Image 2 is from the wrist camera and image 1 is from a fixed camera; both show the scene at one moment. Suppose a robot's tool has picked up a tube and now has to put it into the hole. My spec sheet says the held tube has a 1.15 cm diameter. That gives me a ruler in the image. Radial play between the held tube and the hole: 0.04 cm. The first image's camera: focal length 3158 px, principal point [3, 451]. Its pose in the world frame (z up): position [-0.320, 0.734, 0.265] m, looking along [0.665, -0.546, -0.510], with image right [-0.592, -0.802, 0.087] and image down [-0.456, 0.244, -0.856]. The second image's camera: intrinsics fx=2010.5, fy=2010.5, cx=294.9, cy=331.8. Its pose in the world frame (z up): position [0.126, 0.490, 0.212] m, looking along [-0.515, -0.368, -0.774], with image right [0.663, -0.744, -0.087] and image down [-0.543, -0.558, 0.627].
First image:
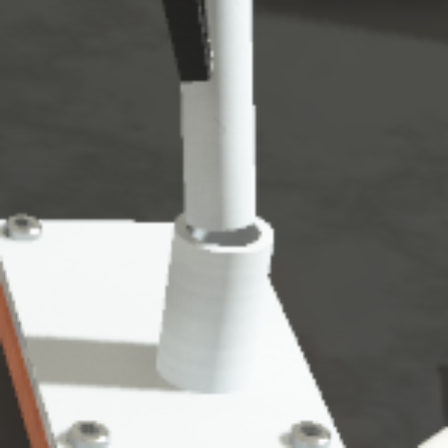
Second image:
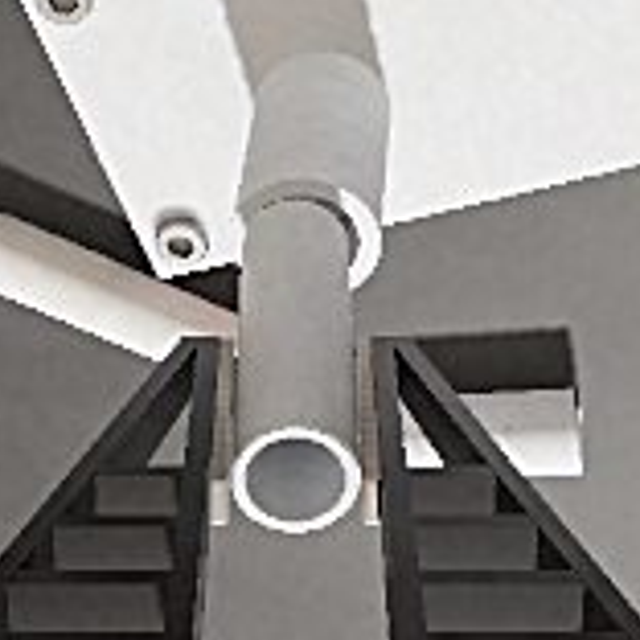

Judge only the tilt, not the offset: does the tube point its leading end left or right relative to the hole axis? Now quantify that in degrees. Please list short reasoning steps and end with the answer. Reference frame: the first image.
Leading end at [220, 218]
30 mm back along its center line: [215, 41]
If it were straight, that would be at [243, 49]
The difference has a component of 29.3 px left
At about 6.3 px/mm, that's 29.3 / 6.3 = 4.7 mm
Its rear end leans asin(4.7 / 30) = 9° that way, so its leading end points right
So: Right, 9°

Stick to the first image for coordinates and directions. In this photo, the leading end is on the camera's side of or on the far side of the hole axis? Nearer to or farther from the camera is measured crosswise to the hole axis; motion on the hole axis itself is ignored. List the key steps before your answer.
The first image: leading end at [220, 218], hole at [223, 229]
The second image: leading end at [295, 247], hole at [304, 240]
Let g be the gap along the axis, d the offset away from the first image's camera, and s the offset to the right in the first image
s ≈ -0.8 mm
In the first image it looks 1.7 mm out along the axis: 0.9 g + 0.44 d = 1.7
In the second image it looks -0.9 mm across the axis (right is positive): 0.98 d + 0.2 s = -0.9
Solving: g = 2.3 mm, d = -0.8 mm
So: Camera's side

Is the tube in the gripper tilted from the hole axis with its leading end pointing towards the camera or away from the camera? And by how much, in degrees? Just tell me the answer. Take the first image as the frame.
Towards, 6°
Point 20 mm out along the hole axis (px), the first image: [239, 118]
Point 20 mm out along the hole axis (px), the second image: [288, 357]
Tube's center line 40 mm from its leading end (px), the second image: [295, 448]
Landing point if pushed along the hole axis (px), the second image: [297, 235]
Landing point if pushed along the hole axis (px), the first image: [219, 231]

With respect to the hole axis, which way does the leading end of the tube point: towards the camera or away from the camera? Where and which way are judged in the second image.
Away

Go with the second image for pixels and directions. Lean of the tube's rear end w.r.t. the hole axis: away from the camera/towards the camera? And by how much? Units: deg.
Towards, 10°
